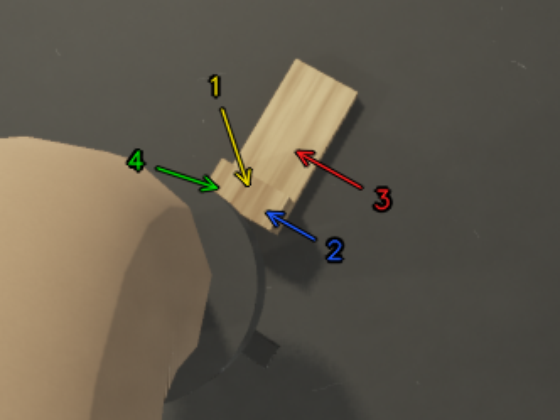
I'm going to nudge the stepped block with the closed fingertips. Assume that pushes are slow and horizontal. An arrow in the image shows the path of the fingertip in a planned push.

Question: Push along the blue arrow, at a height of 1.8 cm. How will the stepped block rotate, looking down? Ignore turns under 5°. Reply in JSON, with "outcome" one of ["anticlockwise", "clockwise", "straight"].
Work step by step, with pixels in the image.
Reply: The push goes from [314, 239] to [268, 213].
In the image, it goes mostly left.
The center of mass is at [272, 166].
The push's line passes below the center of mass.
Pushing left, below the center of mass, turns it clockwise.
Answer: {"outcome": "clockwise"}
